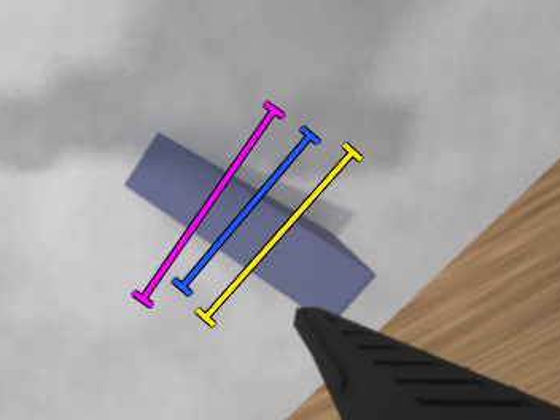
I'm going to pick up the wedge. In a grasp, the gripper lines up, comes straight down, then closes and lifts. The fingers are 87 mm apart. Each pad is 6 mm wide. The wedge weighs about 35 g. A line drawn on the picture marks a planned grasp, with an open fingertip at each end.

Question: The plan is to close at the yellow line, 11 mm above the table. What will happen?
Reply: It's held firmly, and lifts cleanly.
